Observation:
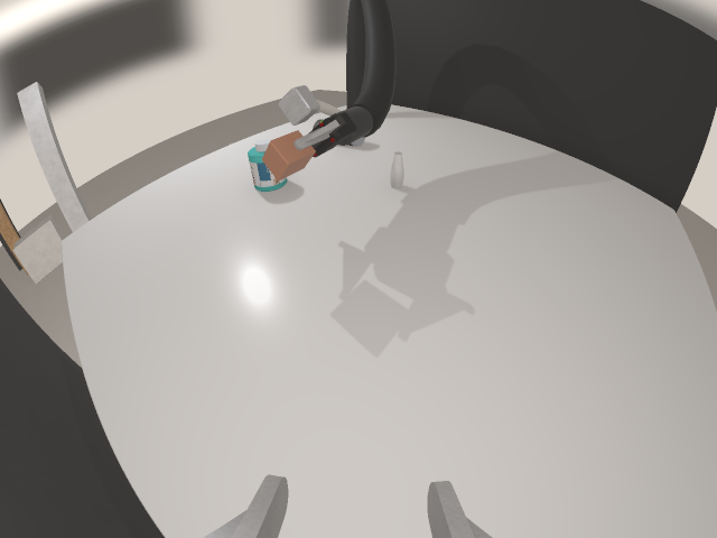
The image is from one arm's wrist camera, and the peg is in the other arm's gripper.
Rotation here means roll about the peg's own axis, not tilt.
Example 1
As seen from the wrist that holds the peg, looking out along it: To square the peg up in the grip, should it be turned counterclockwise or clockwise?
counterclockwise
